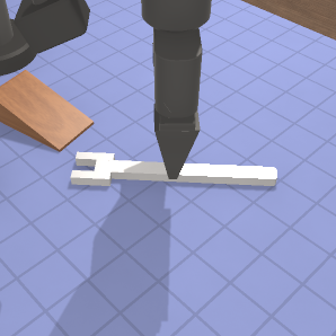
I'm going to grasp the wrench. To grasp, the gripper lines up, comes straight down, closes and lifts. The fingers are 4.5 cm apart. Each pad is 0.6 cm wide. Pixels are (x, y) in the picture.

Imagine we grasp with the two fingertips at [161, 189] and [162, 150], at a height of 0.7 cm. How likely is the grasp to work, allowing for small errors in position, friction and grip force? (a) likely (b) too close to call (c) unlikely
b
